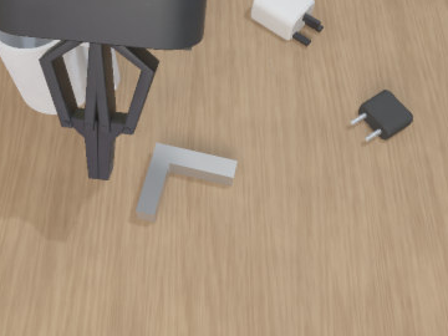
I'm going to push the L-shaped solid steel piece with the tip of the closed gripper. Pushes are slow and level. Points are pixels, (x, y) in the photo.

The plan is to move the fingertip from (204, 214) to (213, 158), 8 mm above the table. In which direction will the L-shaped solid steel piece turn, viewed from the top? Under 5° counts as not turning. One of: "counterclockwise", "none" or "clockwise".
counterclockwise
